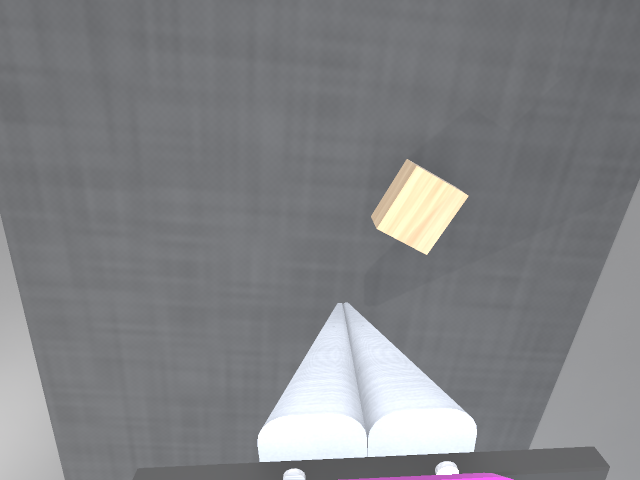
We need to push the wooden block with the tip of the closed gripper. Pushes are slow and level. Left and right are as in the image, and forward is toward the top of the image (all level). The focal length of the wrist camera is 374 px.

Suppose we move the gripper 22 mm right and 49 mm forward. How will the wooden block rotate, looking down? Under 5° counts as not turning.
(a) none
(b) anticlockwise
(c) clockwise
c

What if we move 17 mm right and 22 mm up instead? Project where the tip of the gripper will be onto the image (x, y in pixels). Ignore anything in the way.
(393, 352)

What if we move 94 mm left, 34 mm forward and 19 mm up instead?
(69, 271)

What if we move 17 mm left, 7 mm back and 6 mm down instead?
(303, 325)
